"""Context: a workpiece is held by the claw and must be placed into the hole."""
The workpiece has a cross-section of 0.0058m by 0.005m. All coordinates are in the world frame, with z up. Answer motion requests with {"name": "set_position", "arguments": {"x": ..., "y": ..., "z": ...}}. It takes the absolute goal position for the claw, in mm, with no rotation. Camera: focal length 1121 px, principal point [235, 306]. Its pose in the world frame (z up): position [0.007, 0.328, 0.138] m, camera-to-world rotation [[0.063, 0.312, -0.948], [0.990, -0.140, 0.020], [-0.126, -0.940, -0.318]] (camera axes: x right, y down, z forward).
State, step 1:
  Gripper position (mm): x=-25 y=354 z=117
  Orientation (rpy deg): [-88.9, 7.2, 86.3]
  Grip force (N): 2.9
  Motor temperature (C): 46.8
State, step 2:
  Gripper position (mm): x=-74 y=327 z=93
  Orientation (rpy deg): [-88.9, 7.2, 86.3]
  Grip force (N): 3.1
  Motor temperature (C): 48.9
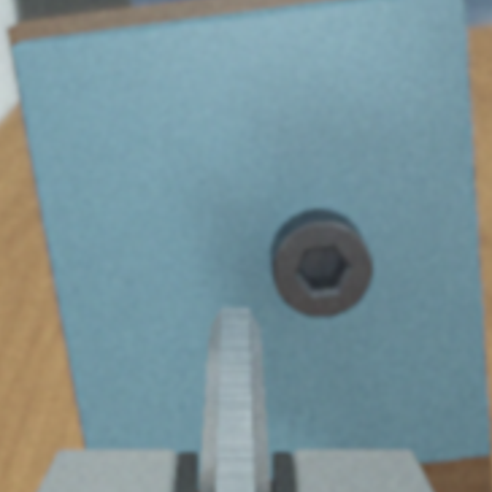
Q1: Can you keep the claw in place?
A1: {"name": "set_position", "arguments": {"x": -74, "y": 327, "z": 93}}
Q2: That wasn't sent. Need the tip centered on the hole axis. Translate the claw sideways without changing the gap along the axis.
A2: {"name": "set_position", "arguments": {"x": -73, "y": 339, "z": 90}}
